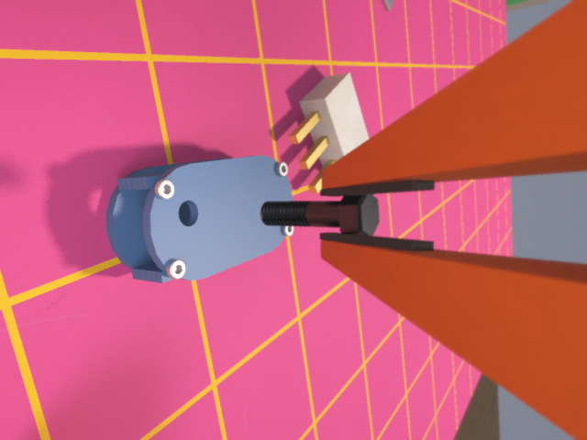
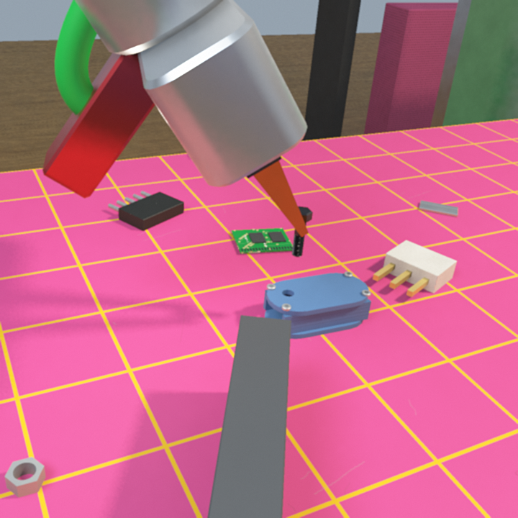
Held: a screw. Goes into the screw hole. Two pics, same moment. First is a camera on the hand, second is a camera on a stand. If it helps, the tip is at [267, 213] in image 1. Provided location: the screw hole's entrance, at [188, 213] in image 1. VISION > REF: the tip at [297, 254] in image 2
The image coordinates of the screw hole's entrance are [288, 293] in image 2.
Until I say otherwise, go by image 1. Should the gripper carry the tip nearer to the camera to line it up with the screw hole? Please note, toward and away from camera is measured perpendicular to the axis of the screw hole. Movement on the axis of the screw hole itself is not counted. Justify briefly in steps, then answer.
Image 1: tip at [267, 213], screw hole at [188, 213]
Image 2: tip at [297, 254], screw hole at [288, 293]
Let g be the gap along the axis, d the offset away from image 1's camera, and s the offset downward in image 1
s ≈ -0.2 mm
In image 1 it looks 18.2 mm out along the axis: 0.67 g + 0.74 d = 18.2
In image 2 it looks 2.2 mm across the axis (right is positive): 0.95 d + 0.31 s = 2.2
Solving: g = 24.5 mm, d = 2.4 mm
Final answer: Yes

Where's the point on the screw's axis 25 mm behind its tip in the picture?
[363, 214]

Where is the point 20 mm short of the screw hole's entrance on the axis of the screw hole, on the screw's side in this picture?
[246, 214]

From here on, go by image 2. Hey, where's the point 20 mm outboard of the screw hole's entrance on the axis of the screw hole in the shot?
[291, 262]

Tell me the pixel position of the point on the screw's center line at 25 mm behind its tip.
[302, 212]

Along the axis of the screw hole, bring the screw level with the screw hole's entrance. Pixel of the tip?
[292, 292]

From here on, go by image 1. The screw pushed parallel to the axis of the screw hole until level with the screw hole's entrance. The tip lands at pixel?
[195, 212]

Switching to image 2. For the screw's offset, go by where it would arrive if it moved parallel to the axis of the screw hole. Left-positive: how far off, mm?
-2.2 mm

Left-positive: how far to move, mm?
2.2 mm
